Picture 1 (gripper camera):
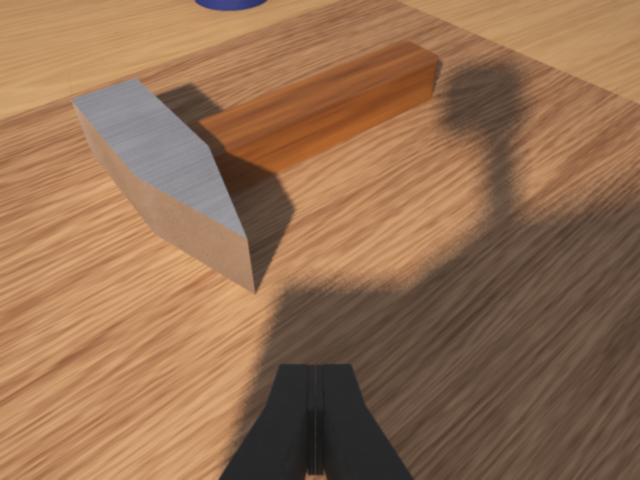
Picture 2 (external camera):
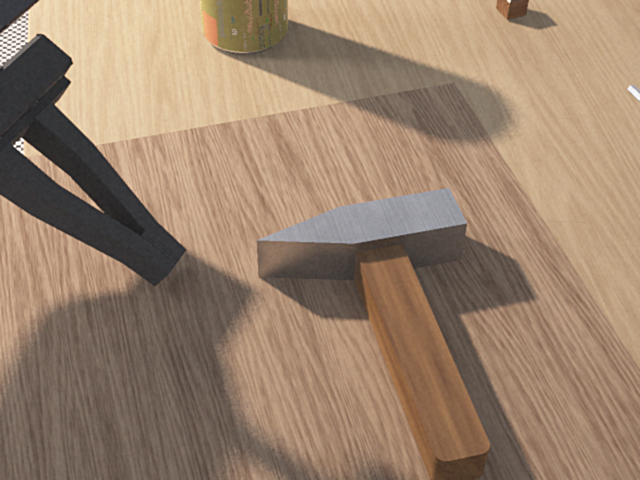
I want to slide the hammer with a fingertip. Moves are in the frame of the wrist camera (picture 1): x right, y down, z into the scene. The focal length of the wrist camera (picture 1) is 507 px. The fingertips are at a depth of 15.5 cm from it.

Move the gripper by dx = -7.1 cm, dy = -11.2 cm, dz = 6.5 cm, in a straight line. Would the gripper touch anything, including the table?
Yes.

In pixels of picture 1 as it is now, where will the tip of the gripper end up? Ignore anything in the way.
[152, 90]

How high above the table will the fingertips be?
3.9 cm

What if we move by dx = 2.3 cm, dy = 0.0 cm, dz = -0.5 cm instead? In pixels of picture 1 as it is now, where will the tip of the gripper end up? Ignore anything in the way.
[392, 397]

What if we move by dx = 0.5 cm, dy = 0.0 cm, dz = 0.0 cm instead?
[333, 393]

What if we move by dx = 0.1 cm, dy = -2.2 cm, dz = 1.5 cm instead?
[317, 315]

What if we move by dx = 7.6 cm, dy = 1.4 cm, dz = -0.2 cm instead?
[569, 440]

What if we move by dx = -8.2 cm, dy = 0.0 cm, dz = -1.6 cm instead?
[17, 410]
